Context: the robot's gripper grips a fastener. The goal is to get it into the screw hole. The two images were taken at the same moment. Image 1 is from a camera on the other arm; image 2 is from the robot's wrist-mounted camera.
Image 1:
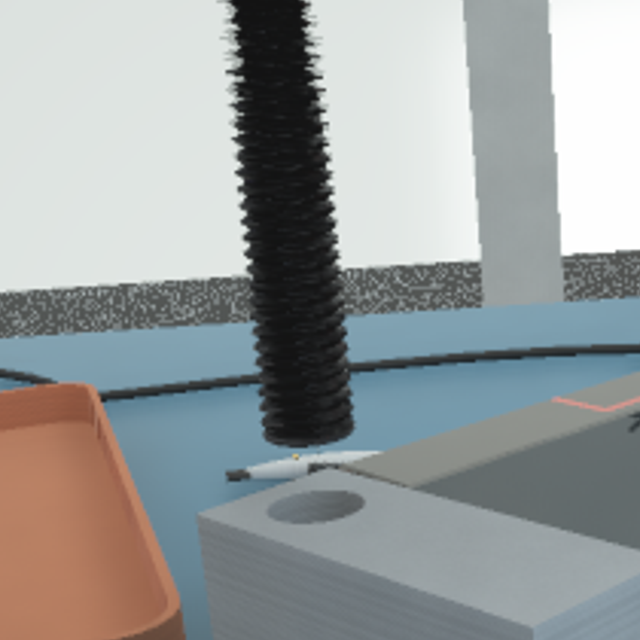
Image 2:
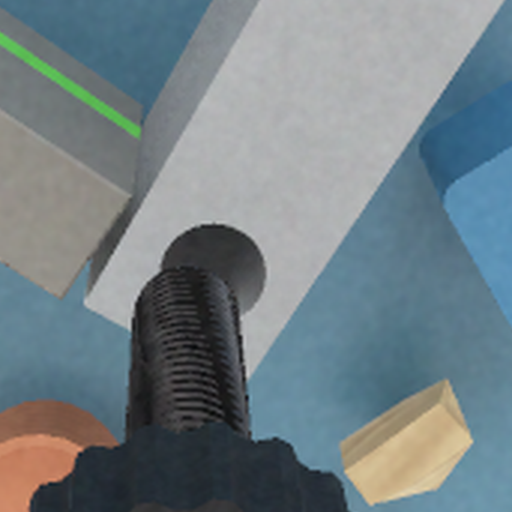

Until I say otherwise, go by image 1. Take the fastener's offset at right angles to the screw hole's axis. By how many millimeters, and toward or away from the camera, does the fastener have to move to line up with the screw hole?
4 mm toward the camera.
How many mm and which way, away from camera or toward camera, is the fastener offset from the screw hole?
4 mm away from the camera.
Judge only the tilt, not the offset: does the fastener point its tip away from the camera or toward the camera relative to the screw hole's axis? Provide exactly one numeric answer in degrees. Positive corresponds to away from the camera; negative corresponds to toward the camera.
1
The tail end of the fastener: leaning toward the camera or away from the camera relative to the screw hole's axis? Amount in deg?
toward, 1°
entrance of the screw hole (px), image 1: (316,506)
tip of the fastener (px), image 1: (309,433)
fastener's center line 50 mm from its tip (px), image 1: (280,130)
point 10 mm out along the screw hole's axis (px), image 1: (309,449)
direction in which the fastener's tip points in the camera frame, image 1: [0.06, 0.95, 0.32]
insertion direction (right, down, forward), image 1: [0.08, 0.95, 0.30]
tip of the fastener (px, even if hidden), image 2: (186,313)
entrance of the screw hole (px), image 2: (212,275)
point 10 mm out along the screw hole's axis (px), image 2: (213,300)
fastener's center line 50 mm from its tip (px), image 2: (189,476)
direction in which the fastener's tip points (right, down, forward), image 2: [0.01, -0.53, 0.85]
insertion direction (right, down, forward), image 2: [0.02, -0.55, 0.84]
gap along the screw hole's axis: 11 mm
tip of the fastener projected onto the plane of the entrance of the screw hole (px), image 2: (186,284)
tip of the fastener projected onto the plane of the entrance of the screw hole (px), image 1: (316,498)
